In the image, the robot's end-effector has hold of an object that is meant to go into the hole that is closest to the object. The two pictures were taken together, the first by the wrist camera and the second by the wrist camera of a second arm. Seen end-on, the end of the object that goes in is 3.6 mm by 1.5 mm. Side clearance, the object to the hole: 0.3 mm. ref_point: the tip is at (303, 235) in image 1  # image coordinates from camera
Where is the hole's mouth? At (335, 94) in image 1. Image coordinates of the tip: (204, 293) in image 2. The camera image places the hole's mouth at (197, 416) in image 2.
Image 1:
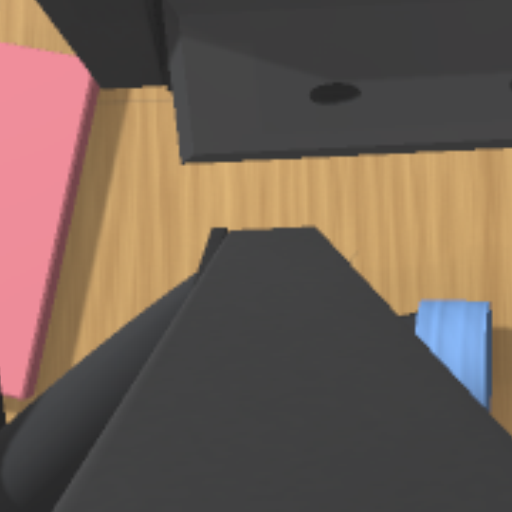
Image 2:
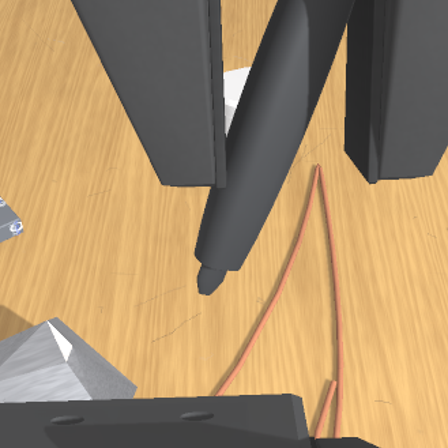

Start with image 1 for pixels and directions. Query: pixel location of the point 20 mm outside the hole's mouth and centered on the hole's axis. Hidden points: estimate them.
(310, 215)

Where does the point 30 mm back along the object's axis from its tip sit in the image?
(39, 479)

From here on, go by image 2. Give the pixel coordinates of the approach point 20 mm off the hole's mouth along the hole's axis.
(187, 262)

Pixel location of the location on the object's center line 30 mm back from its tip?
(298, 48)

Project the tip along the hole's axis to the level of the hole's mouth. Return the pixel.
(210, 396)

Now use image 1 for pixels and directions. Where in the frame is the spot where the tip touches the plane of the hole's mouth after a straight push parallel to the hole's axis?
(321, 146)

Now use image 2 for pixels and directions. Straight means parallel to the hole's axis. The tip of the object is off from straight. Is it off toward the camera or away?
away

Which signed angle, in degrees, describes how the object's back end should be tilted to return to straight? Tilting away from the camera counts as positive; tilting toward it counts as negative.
+4°

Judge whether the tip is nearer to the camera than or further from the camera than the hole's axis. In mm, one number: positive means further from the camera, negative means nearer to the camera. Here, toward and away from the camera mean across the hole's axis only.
4

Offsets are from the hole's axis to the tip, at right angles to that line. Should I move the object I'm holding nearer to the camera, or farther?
I should move it nearer.

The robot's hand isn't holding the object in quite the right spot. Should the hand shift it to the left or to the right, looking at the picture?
It should shift it to the left.

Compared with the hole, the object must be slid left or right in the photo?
Left

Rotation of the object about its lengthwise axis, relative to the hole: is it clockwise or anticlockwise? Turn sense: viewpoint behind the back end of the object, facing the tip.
anticlockwise

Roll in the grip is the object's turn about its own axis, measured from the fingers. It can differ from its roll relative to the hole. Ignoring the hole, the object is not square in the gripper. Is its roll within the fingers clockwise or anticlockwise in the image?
Anticlockwise

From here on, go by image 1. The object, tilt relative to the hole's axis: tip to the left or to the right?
right

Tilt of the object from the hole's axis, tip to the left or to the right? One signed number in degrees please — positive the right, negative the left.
22
